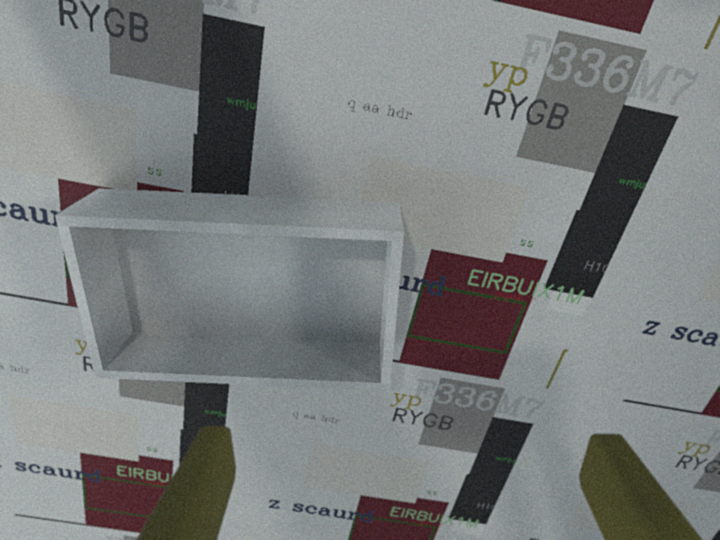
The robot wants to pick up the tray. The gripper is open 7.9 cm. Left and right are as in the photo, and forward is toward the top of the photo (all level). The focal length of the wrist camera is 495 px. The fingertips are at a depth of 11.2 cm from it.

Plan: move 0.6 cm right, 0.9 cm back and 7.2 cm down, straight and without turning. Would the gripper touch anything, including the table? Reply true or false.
false

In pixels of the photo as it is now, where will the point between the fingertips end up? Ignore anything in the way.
[410, 317]

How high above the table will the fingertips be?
4.4 cm

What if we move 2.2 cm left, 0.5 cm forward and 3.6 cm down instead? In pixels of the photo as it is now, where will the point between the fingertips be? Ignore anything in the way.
[322, 343]

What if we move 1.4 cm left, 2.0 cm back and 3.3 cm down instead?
[353, 415]

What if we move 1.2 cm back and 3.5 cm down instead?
[398, 390]

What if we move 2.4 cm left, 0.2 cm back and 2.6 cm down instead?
[312, 384]
